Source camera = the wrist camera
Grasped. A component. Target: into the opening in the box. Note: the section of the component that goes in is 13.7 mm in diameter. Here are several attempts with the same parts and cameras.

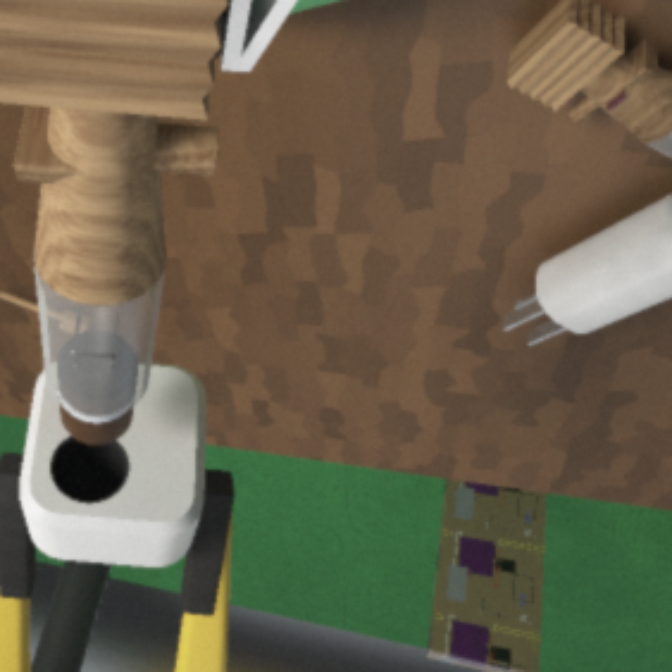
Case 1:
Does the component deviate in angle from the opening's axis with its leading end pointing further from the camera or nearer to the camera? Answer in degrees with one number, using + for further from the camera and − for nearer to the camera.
0
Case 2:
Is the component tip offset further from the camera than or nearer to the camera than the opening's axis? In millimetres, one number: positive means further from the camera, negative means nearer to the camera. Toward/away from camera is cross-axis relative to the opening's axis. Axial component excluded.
5.4
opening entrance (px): (89, 466)

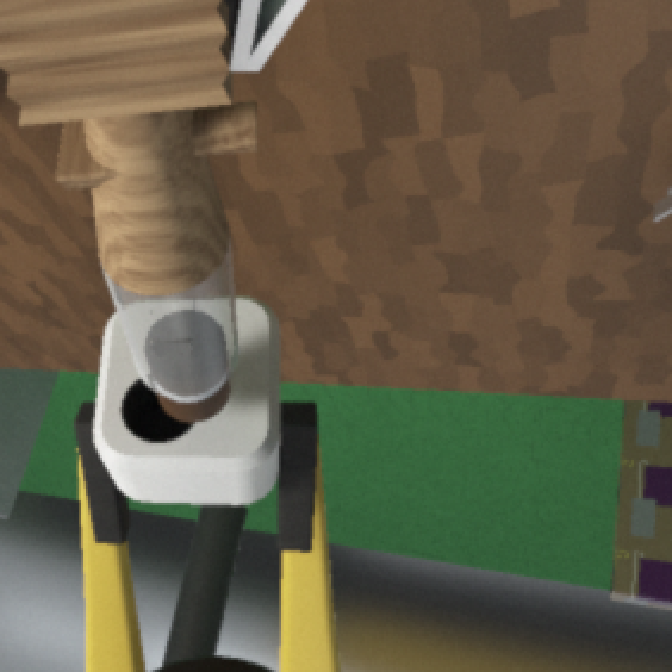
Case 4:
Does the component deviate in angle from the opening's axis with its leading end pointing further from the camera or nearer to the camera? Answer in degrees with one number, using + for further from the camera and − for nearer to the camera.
0
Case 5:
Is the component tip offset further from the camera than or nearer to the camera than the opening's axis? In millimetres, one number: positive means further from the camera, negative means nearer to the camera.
-1.5
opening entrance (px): (160, 406)

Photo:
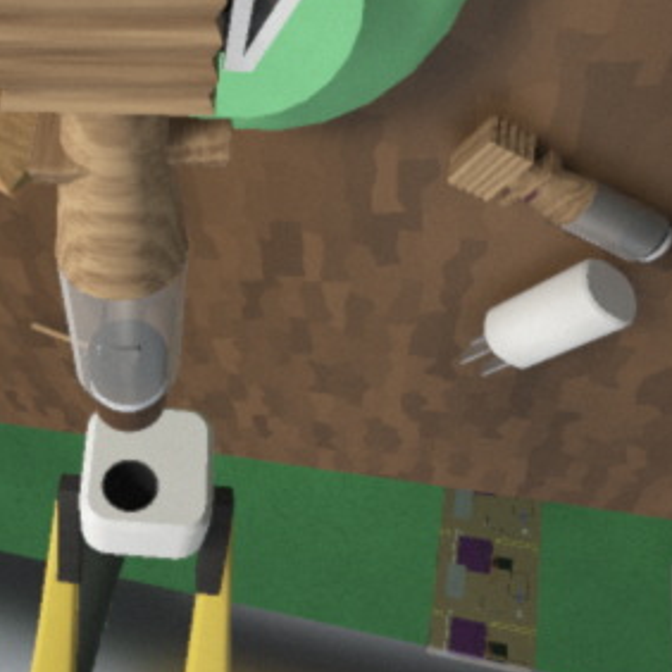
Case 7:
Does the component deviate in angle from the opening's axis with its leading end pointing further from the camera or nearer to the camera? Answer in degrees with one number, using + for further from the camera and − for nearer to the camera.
2
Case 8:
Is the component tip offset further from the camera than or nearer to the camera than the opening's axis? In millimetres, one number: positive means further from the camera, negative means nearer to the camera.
-10.4
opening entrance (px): (130, 485)

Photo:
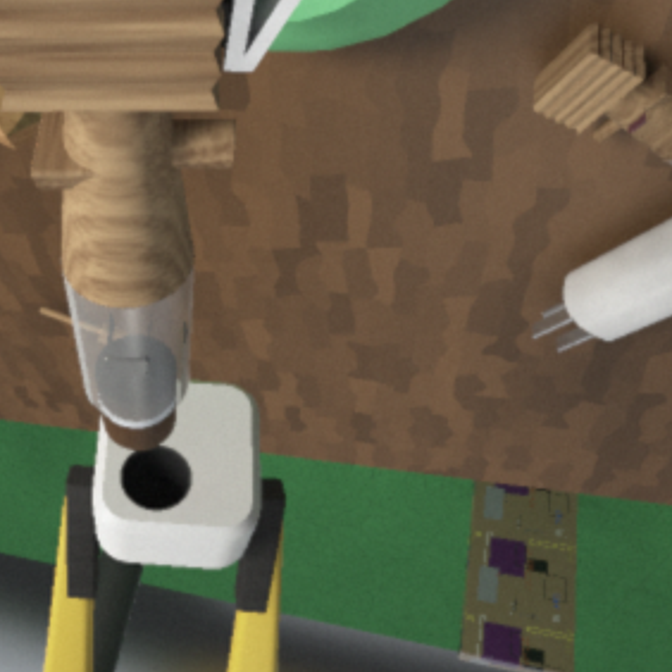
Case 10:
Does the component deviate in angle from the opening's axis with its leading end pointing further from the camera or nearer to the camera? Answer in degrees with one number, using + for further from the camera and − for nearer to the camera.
0
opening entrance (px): (156, 477)

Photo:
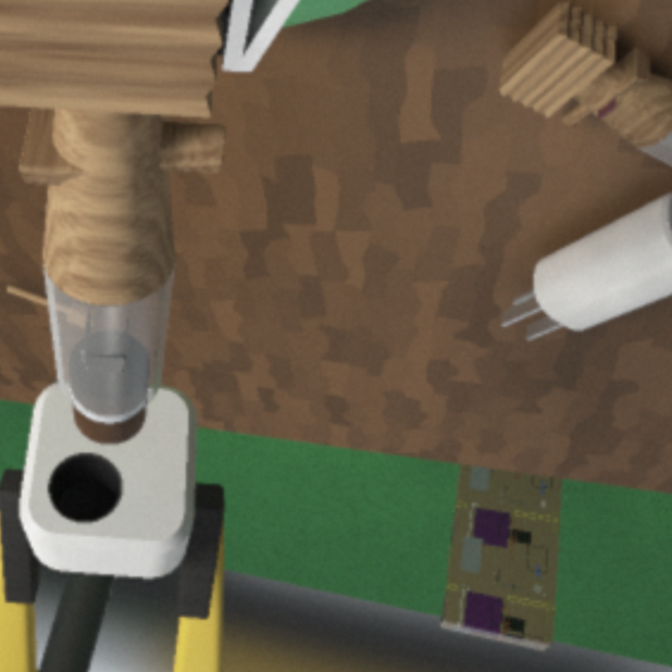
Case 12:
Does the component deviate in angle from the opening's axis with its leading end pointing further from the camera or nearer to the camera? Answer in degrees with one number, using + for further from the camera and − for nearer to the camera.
-2
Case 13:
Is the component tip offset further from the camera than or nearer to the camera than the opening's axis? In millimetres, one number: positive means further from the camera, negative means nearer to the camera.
6.2
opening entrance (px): (85, 487)

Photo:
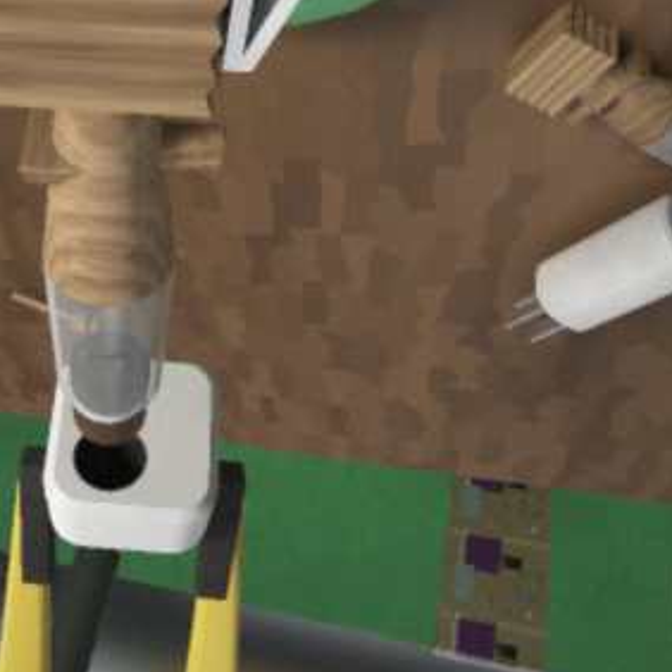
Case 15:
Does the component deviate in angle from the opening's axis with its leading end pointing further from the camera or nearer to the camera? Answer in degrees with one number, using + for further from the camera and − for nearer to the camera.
0
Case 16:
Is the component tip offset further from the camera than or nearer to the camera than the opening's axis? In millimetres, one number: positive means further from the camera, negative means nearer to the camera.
0.0
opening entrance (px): (110, 456)

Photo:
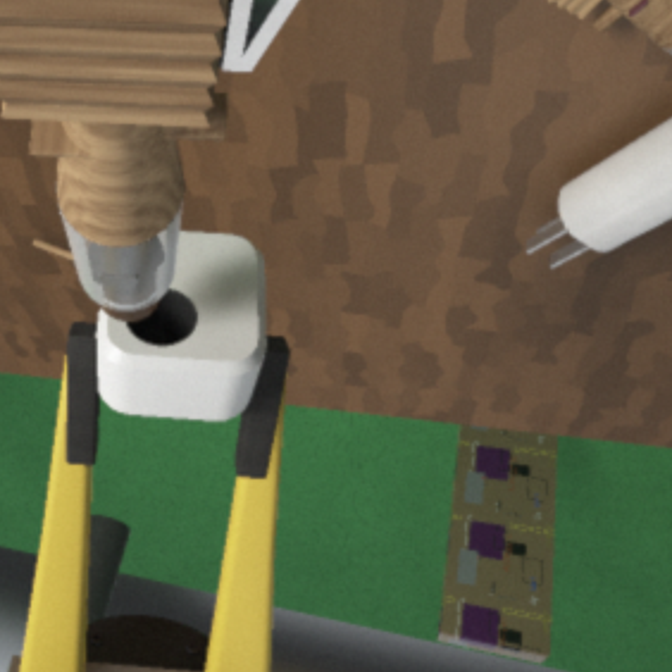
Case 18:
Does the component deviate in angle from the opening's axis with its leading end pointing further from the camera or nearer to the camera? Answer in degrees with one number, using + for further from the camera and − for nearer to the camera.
21
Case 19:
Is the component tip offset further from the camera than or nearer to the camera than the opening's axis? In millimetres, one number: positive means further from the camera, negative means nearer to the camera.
-3.2
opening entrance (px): (161, 316)

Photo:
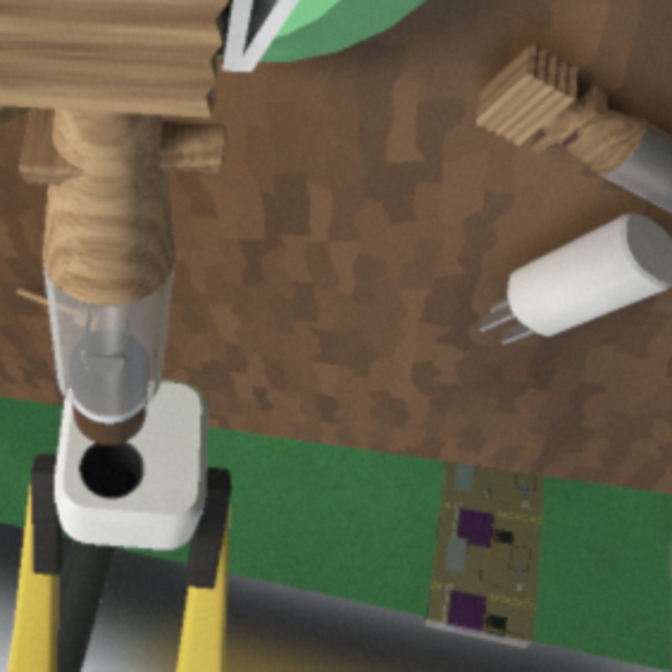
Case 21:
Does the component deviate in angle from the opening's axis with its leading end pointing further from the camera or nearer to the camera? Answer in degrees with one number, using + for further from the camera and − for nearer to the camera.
-2
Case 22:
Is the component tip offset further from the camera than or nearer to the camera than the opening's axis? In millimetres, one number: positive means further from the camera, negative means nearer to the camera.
-5.3
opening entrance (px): (111, 468)
